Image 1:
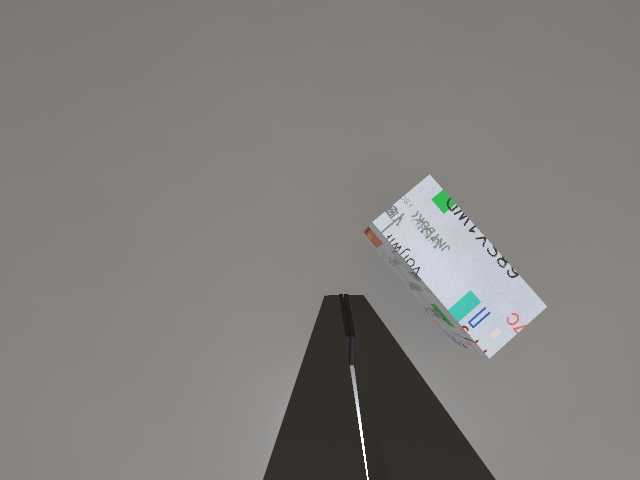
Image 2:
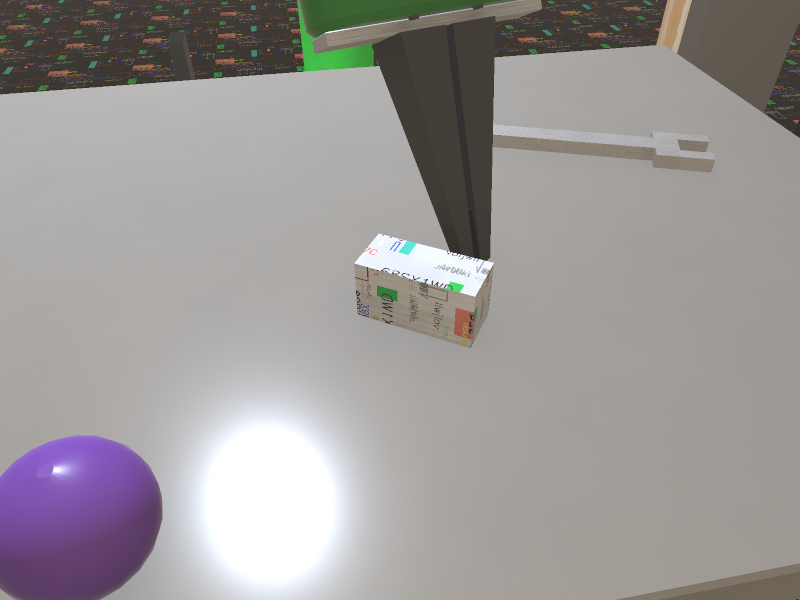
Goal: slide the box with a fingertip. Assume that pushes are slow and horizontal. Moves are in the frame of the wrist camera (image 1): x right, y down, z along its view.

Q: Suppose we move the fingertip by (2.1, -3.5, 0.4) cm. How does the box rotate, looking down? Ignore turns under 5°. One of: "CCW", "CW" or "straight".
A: CW

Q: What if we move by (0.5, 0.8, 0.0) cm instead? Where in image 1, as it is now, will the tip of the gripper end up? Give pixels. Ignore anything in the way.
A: (354, 326)

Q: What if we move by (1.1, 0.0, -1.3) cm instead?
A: (374, 312)
